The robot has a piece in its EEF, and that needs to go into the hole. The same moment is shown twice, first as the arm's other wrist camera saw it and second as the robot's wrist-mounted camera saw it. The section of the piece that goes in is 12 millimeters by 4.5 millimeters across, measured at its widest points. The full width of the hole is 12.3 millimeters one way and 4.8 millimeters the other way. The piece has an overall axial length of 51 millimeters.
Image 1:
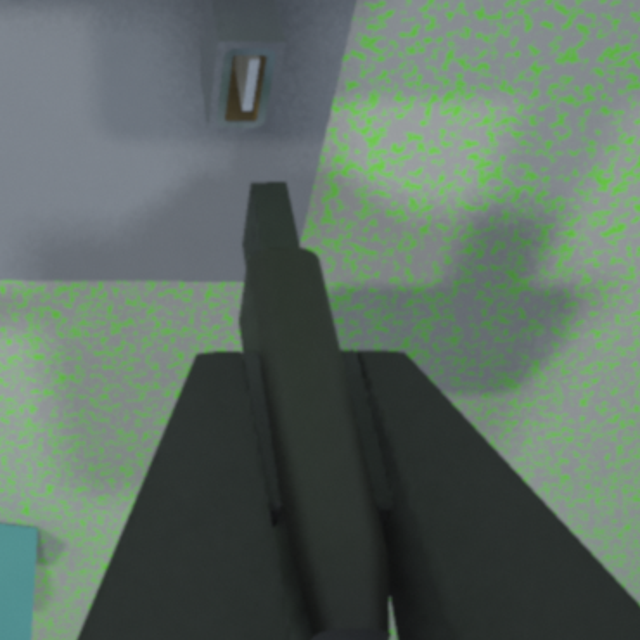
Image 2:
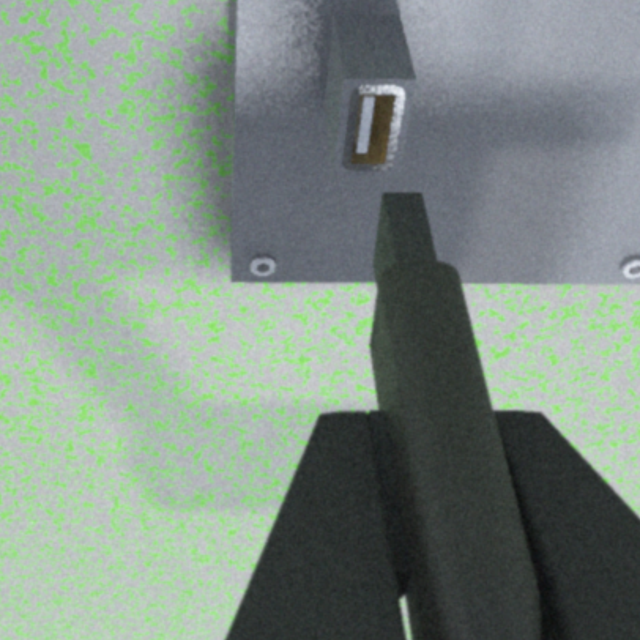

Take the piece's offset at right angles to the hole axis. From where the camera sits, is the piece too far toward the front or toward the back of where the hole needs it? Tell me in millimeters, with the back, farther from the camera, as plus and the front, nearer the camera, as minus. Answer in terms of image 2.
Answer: -2.8 mm
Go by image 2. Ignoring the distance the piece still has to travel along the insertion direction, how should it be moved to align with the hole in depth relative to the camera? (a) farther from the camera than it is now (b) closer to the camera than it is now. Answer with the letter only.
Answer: a
